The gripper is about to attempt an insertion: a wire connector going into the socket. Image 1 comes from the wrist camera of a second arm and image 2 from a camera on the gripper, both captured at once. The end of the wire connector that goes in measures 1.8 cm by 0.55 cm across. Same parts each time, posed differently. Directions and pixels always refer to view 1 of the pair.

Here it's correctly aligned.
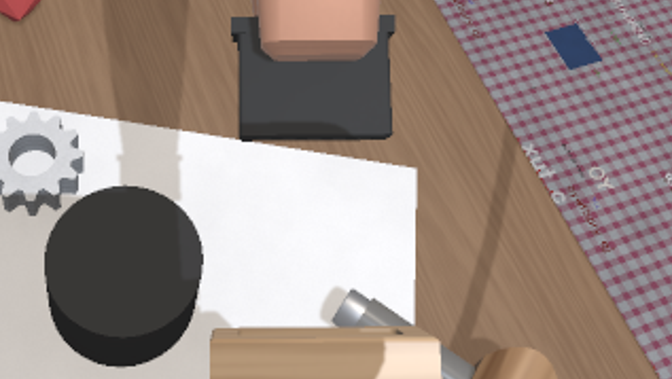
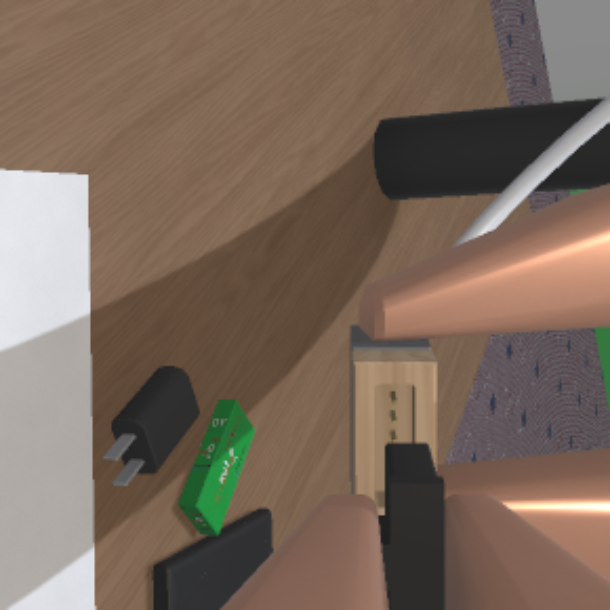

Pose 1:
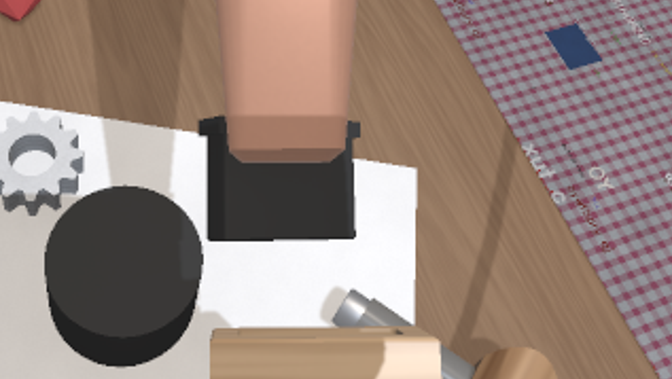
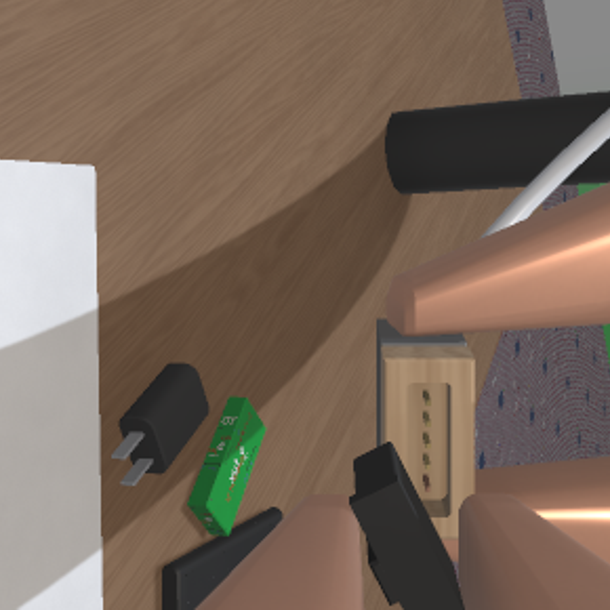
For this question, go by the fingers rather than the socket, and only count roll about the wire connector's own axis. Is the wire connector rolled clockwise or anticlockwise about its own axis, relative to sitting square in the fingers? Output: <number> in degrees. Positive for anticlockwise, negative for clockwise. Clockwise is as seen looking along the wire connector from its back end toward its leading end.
26
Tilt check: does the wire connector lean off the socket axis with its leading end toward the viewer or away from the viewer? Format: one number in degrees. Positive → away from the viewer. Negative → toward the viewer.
0
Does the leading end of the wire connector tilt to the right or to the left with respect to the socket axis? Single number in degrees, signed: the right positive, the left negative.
0
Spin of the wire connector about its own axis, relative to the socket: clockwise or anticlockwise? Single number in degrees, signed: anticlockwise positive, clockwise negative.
26
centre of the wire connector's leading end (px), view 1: [282, 240]
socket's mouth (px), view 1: [319, 332]
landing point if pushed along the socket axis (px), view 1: [284, 328]
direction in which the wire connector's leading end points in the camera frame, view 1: [0.01, 0.98, -0.20]

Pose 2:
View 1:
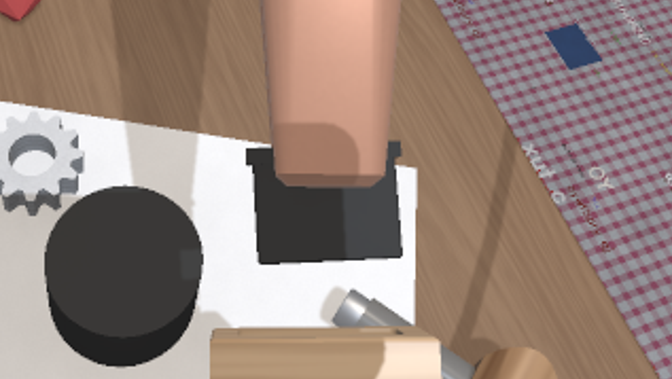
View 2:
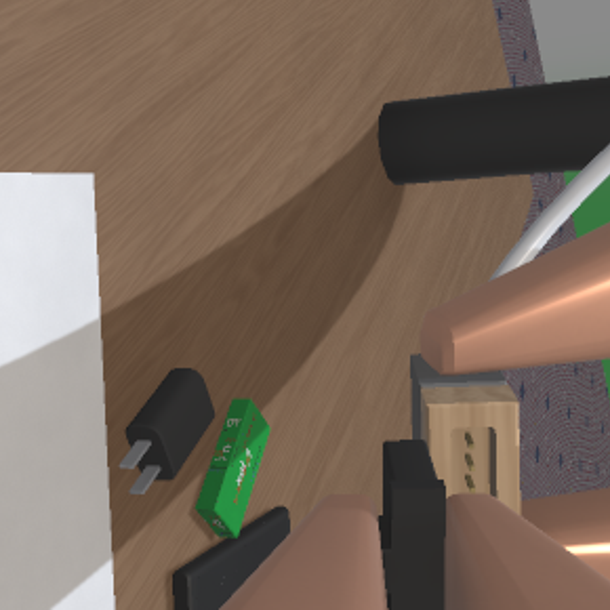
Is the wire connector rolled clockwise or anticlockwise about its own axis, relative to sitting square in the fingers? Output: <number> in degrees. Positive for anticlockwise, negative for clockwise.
0
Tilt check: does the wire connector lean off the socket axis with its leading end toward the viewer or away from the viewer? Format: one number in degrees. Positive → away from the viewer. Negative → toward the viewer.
1
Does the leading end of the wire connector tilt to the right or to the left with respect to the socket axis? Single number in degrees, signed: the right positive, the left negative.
2
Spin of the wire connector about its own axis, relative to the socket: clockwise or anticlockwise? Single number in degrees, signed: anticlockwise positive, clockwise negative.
-1
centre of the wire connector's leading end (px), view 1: [329, 260]
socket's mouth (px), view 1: [319, 332]
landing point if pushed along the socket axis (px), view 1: [330, 323]
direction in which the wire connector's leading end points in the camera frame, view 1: [0.05, 0.98, -0.19]

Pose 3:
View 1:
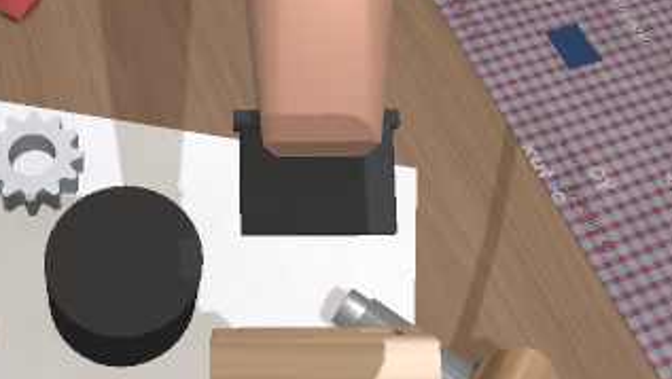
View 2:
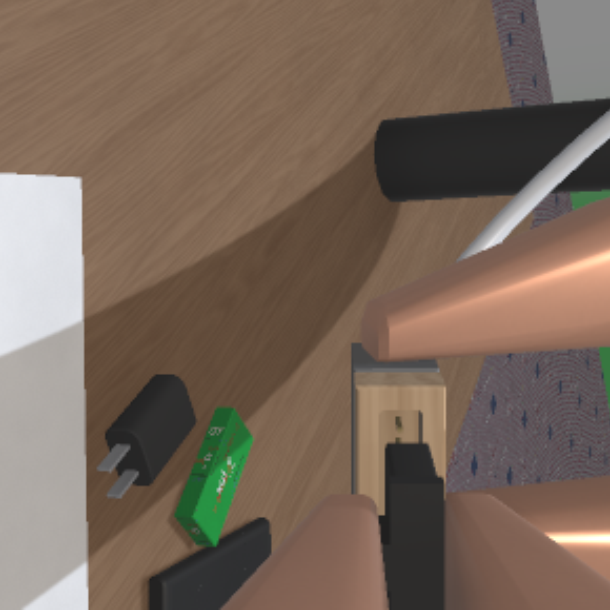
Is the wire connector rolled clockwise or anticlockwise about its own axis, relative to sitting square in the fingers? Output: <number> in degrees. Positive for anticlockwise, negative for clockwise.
0
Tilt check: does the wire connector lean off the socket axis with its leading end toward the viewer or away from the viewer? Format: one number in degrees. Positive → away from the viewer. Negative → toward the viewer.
0
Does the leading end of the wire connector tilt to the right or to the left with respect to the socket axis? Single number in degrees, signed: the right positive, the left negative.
0
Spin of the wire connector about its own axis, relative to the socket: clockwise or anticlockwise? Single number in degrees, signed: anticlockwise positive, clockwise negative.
0
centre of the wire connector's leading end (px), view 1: [317, 235]
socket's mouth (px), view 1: [319, 332]
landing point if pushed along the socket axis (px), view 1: [320, 332]
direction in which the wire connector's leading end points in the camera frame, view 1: [0.01, 0.98, -0.21]

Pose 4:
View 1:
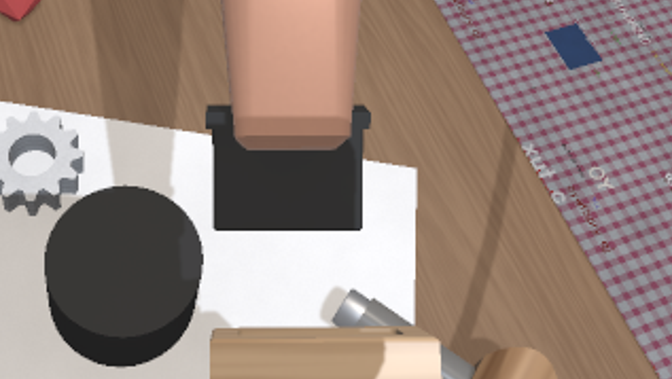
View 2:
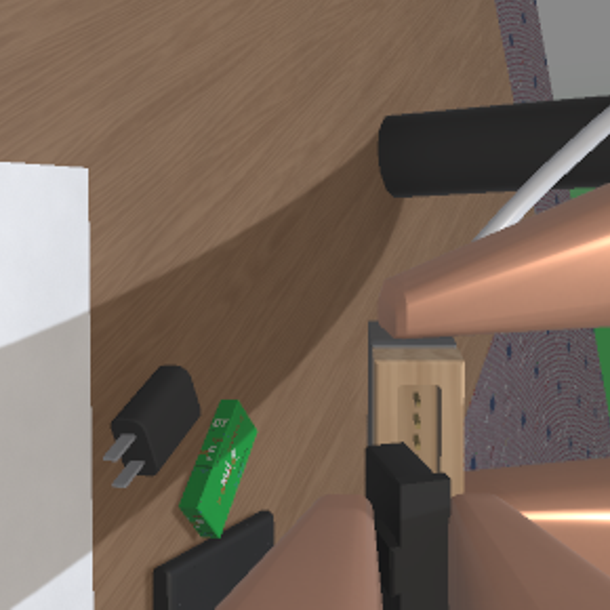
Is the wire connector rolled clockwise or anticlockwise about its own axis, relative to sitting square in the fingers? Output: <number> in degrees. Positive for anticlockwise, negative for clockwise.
0
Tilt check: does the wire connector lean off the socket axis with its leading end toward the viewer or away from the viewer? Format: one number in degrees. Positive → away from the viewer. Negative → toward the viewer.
15
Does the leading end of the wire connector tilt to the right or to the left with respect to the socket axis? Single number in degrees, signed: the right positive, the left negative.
-1
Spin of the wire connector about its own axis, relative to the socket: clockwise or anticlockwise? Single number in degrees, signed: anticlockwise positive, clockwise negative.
0
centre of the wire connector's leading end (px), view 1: [286, 225]
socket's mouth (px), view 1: [319, 332]
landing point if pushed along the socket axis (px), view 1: [288, 327]
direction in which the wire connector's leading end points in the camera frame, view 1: [0.00, 1.00, 0.06]
